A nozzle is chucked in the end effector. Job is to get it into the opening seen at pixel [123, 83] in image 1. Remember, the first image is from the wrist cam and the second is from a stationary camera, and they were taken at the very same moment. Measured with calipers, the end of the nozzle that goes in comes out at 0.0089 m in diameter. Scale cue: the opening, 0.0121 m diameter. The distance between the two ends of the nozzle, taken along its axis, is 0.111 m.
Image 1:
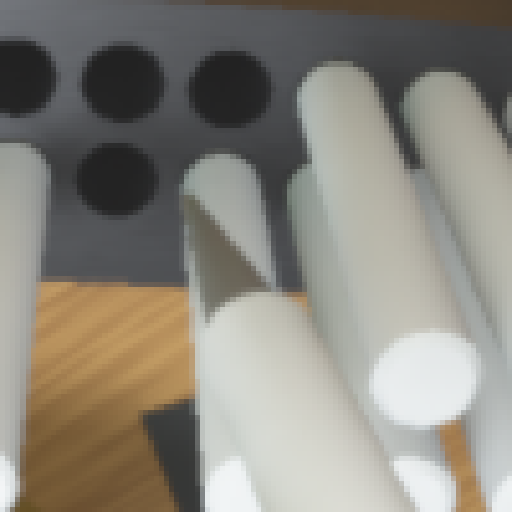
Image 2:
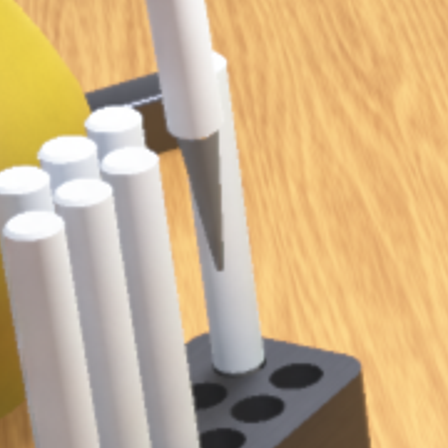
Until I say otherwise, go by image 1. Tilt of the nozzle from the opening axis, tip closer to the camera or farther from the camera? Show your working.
Tip at (188, 199)
50 mm back along its center line: (290, 412)
If it were straight, that would be at (207, 449)
The difference has a component of 29.7 px closer to the camera
At about 9.38 px/mm, that's 29.7 / 9.38 = 3.2 mm
Its tail end leans asin(3.2 / 50) = 4° that way, so its tip points farther from the camera
Answer: farther
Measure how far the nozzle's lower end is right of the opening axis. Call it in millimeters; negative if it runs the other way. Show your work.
Tip at (188, 199), opening at (123, 83)
Gap along the axis ≈ 38.9 mm
Pushed straight in, it lands at (178, 79)
Its miss has a component of 56.0 px right
Scale that way ≈ 7.11 px/mm
Offset = 56.0 / 7.11 = 7.9 mm
Answer: +7.9
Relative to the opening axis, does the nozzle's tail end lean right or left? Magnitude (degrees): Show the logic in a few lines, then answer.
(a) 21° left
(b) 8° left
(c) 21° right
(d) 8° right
Tip at (188, 199)
50 mm back along its center line: (290, 412)
If it were straight, that would be at (207, 449)
The difference has a component of 83.2 px right
At about 11.43 px/mm, that's 83.2 / 11.43 = 7.3 mm
Its tail end leans asin(7.3 / 50) = 8° that way, so its tip points left
Answer: d
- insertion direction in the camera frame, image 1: [-0.04, -0.50, 0.86]
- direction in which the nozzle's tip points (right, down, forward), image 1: [-0.19, -0.43, 0.88]
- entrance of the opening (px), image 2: (257, 408)
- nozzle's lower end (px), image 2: (220, 268)
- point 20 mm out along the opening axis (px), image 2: (247, 329)
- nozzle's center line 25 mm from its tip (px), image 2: (203, 172)
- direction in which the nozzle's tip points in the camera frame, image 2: [0.01, 0.82, 0.57]
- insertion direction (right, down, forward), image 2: [0.02, 0.90, 0.43]
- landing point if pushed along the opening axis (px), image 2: (241, 427)
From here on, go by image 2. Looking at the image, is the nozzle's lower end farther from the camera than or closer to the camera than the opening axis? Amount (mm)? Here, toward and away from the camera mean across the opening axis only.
6.8 mm closer
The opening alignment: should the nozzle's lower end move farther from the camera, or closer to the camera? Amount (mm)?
6.8 mm farther
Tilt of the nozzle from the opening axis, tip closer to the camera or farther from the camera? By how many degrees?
9° farther
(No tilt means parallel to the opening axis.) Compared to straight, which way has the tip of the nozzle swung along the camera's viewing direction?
Away from the camera
